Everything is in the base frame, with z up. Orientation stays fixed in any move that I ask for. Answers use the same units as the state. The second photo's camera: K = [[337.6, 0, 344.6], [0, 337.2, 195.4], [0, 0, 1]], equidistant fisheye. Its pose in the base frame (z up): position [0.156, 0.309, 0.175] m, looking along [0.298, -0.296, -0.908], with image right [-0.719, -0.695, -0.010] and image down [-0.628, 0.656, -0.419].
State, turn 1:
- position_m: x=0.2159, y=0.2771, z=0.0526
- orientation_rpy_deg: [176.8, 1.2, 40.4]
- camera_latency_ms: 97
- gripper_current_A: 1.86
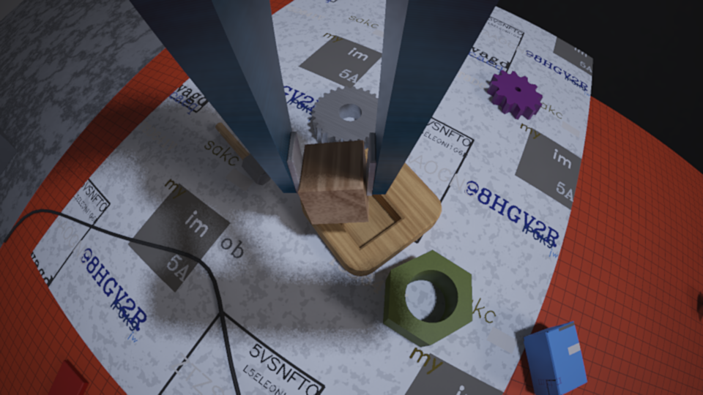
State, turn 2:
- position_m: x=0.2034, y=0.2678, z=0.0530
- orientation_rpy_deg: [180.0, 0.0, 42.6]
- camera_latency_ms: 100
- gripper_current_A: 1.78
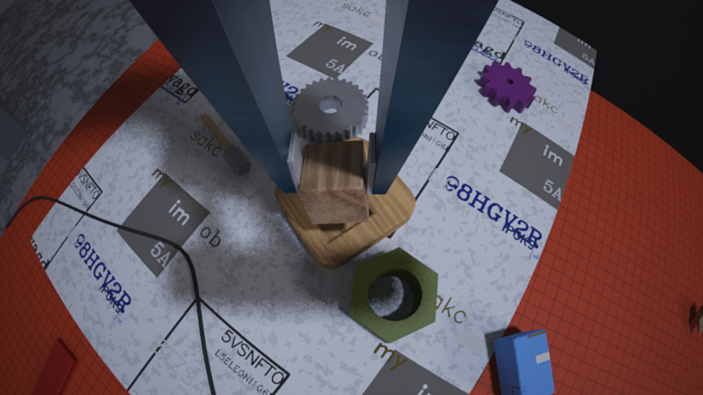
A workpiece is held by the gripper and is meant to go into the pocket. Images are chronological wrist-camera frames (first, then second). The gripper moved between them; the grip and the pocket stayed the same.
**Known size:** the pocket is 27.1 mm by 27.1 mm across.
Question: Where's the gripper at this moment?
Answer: x=0.2034, y=0.2678, z=0.0530
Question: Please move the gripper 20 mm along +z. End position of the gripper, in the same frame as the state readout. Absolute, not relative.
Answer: x=0.2034, y=0.2678, z=0.0730
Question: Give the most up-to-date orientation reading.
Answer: [180.0, 0.0, 42.6]
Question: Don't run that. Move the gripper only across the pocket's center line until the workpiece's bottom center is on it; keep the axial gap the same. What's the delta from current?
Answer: x=0.0068, y=-0.0026, z=0.0000
